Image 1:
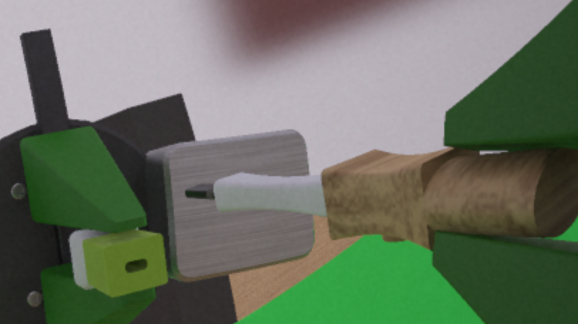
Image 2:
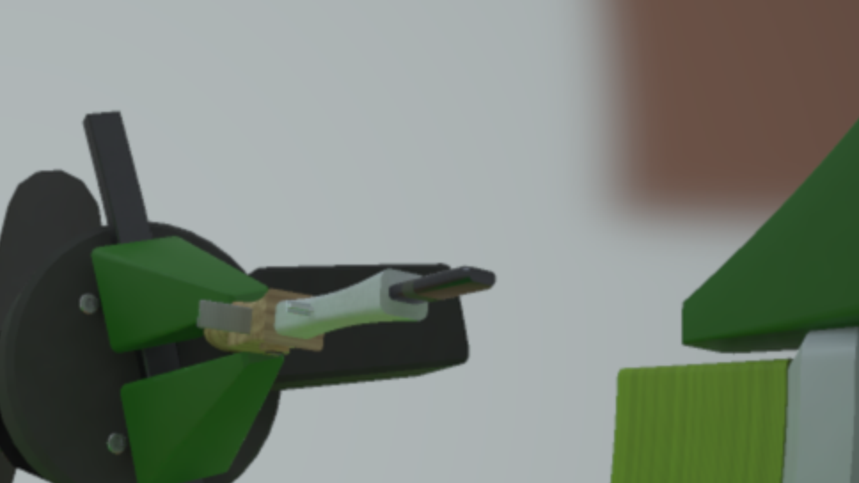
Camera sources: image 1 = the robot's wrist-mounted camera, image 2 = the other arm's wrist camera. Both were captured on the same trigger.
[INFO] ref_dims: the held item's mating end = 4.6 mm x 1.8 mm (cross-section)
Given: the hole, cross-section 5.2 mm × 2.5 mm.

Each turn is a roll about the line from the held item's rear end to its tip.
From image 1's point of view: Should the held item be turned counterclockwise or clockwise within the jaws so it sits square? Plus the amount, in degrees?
clockwise, 18.5 degrees
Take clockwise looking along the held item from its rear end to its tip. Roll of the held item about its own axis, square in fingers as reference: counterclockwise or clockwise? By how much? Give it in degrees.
counterclockwise, 18.5 degrees
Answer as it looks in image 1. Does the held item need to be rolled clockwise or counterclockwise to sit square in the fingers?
clockwise
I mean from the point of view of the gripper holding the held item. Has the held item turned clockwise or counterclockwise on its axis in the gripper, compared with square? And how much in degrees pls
counterclockwise, 18.5 degrees
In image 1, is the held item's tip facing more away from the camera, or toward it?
away
